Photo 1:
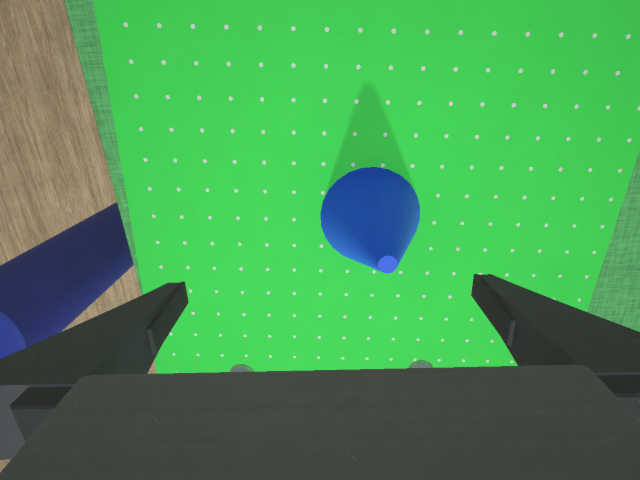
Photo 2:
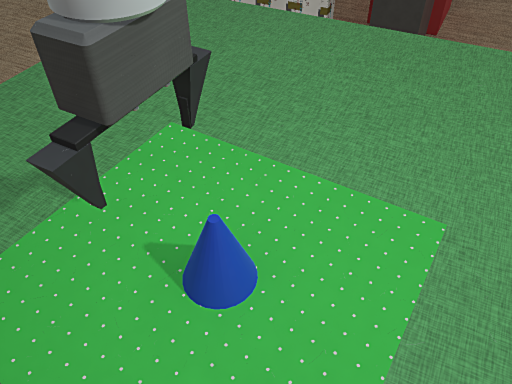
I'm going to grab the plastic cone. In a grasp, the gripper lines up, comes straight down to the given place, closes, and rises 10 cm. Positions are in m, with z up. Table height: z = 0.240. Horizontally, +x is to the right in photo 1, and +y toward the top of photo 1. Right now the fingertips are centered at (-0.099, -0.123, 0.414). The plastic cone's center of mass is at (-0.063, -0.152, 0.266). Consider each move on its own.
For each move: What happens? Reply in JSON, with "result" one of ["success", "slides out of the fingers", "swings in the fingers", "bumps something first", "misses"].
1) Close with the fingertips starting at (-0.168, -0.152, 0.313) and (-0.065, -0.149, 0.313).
{"result": "bumps something first"}
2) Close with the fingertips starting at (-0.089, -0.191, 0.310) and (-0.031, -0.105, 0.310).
{"result": "success"}
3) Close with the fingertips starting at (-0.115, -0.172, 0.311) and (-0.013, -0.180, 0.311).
{"result": "misses"}
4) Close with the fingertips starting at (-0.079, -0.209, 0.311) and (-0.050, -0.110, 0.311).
{"result": "success"}
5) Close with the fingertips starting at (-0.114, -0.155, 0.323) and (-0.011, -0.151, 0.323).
{"result": "success"}
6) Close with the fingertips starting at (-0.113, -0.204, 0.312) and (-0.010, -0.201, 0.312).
{"result": "misses"}
